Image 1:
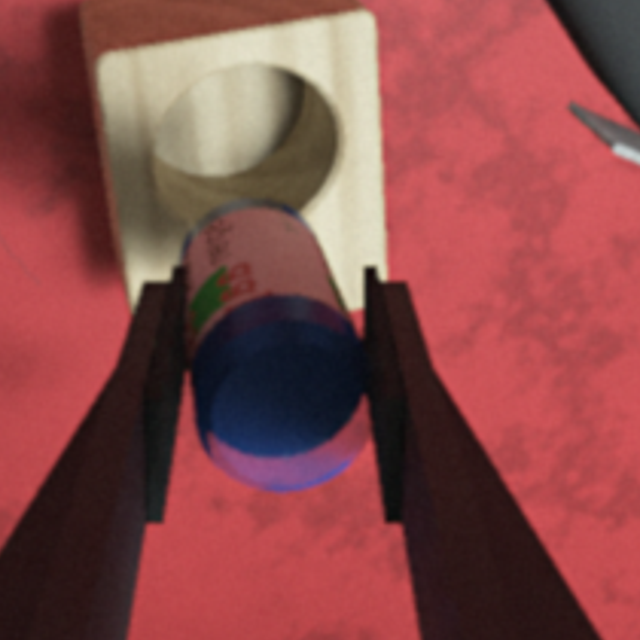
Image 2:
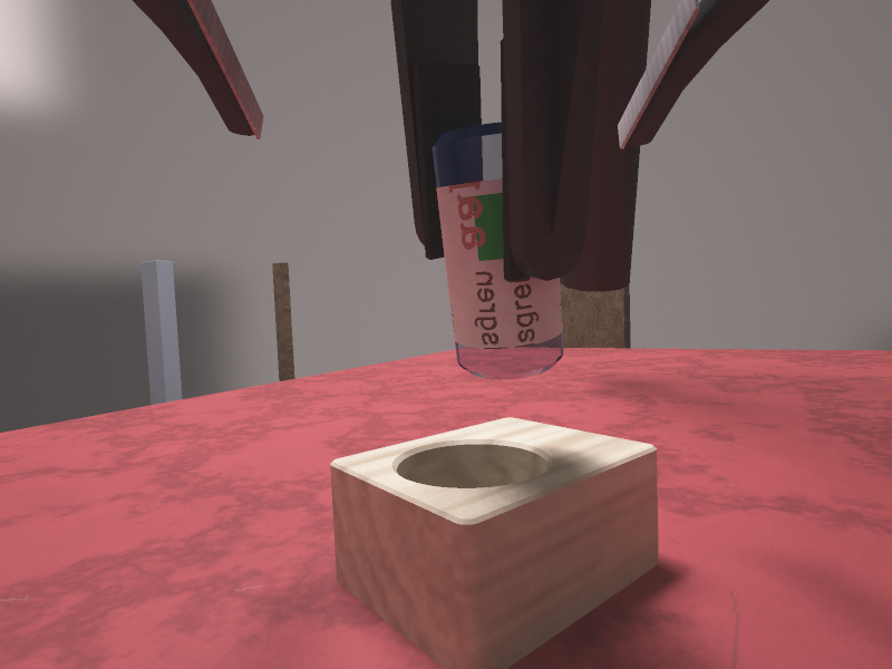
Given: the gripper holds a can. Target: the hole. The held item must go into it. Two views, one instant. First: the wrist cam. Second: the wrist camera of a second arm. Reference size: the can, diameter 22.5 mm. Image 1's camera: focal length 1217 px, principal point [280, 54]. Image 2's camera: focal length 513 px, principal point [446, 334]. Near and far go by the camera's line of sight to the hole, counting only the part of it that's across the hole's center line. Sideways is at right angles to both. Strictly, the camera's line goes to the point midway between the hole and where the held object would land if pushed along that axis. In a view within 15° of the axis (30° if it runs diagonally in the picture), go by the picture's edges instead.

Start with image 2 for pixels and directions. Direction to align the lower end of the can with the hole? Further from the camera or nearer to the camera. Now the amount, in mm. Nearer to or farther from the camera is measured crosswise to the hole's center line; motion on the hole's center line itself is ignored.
nearer, 1.6 mm

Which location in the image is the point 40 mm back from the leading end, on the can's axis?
[492, 169]

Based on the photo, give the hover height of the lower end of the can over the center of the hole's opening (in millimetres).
20.1 mm

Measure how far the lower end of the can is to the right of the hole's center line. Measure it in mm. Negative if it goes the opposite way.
9.0

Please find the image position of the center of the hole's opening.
[471, 459]

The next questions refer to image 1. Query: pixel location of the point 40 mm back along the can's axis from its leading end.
[282, 385]

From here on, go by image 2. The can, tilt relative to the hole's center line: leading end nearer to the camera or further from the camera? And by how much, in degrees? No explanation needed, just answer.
further, 12 deg

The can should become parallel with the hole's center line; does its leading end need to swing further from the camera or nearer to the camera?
nearer

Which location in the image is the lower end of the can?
[510, 364]

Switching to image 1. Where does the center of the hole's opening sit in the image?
[248, 154]

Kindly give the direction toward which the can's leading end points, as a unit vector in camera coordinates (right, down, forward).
[-0.12, -0.22, 0.97]

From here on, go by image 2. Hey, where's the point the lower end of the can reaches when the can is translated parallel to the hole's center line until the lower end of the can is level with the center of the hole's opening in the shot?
[513, 457]

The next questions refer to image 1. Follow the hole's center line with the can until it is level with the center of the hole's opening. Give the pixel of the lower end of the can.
[223, 198]

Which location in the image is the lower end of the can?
[249, 261]

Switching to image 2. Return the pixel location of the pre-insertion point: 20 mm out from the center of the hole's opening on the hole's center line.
[468, 367]

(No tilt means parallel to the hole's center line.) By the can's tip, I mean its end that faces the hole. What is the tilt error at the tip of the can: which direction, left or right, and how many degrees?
Right, 4°

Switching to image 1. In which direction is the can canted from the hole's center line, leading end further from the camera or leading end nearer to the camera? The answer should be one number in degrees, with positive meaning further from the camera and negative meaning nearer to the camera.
12
